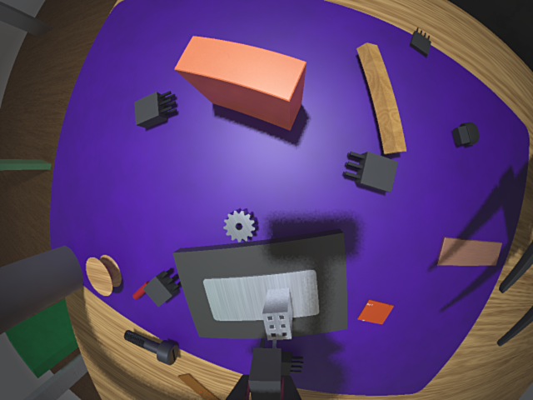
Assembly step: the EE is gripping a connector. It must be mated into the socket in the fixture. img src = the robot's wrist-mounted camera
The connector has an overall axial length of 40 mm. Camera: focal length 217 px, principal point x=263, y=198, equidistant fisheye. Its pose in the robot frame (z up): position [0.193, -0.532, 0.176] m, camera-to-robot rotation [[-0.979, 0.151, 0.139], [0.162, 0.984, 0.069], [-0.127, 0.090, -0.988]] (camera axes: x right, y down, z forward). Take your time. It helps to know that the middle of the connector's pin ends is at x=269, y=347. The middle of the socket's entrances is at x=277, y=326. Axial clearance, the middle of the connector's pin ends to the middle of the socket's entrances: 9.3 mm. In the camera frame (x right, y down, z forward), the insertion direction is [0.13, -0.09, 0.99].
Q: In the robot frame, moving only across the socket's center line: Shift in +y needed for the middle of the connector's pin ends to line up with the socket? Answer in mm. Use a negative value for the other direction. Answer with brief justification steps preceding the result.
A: Move right ≈ 3.6 mm, along [-0.97, 0.24, 0.00]
Move away from the camera ≈ -13.5 mm, along [0.24, 0.97, 0.00]
y: 3.6 × 0.24 + -13.5 × 0.97 = -12.2 mm
Answer: -12.2

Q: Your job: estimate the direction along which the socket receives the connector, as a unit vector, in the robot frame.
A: [0.00, 0.00, -1.00]

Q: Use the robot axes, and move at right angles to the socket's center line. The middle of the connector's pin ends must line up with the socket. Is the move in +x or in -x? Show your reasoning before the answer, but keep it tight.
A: Move right ≈ 3.6 mm, along [-0.97, 0.24, 0.00]
Move away from the camera ≈ -13.5 mm, along [0.24, 0.97, 0.00]
x: 3.6 × -0.97 + -13.5 × 0.24 = -6.7 mm
Answer: -x

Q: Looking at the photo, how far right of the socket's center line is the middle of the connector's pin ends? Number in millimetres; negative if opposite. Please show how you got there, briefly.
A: Tip at x=269, y=347, socket at x=277, y=326
Gap along the axis ≈ 9.3 mm
Pushed straight in, it lands at x=270, y=339
Its miss has a component of 5.0 px left
Scale that way ≈ 1.4 px/mm
Offset = 5.0 / 1.4 = 3.6 mm
Answer: -3.6

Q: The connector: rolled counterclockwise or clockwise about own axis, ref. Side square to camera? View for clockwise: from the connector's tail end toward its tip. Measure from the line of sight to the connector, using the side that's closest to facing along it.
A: counterclockwise

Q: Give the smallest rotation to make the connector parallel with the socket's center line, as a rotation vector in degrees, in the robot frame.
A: [1, 3, 0]

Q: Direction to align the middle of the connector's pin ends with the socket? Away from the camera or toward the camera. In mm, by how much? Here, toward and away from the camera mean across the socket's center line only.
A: 13.5 mm toward

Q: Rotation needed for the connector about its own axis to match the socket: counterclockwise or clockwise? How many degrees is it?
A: 7° counterclockwise
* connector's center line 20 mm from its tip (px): x=267, y=368
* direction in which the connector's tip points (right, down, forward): [0.07, -0.10, 0.99]
